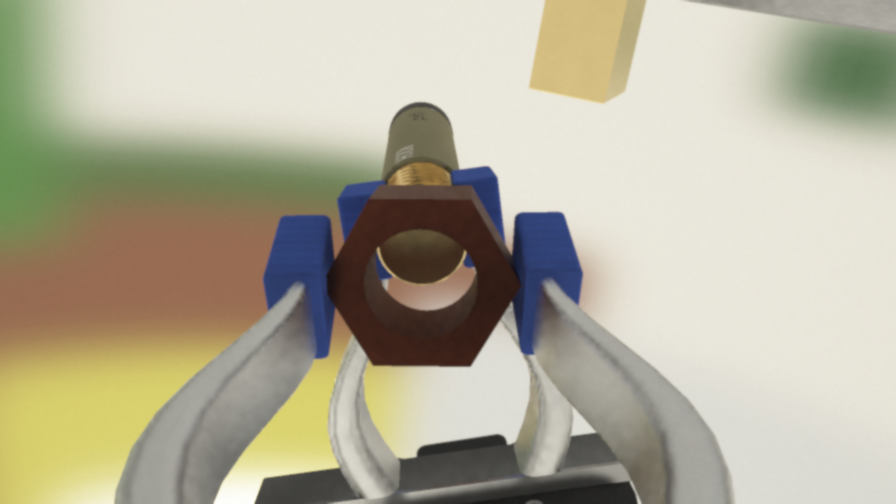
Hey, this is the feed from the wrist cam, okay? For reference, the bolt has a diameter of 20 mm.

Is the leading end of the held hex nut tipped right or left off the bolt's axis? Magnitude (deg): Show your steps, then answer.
Leading end at (426, 262)
10 mm back along its center line: (423, 275)
If it were straight, that would be at (426, 281)
The difference has a component of 3.4 px left
At about 5.17 px/mm, that's 3.4 / 5.17 = 0.7 mm
Its rear end leans asin(0.7 / 10) = 4° that way, so its leading end points right
Answer: right, 4°
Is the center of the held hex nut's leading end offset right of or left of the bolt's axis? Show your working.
Leading end at (426, 262), bolt at (422, 244)
Gap along the axis ≈ 3.6 mm
Pushed straight on, it lands at (426, 255)
Its miss has a component of 3.8 px right
Scale that way ≈ 4.75 px/mm
Offset = 3.8 / 4.75 = 0.8 mm
Answer: right
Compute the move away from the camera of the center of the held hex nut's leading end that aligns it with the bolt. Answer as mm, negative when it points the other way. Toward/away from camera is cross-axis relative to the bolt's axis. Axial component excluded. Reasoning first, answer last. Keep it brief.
Leading end at (426, 262), bolt at (422, 244)
Gap along the axis ≈ 3.6 mm
Pushed straight on, it lands at (426, 255)
Its miss has a component of 10.8 px away from the camera
Scale that way ≈ 4.42 px/mm
Offset = 10.8 / 4.42 = 2.4 mm
Answer: -2.4
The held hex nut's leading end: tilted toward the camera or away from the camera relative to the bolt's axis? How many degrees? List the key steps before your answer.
If it were straight, the held hex nut would be seen about 22° from end-on
It's seen about 15° from end-on
Its rear end leans 22 - 15 = 7° toward the camera, so its leading end points away from the camera
Answer: away, 7°
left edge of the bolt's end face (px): (378, 245)
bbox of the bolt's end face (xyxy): [379, 203, 464, 283]
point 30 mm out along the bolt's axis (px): (422, 307)
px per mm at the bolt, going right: 4.8
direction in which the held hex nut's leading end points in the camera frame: [0.04, -0.24, 0.97]
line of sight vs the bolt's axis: 21°
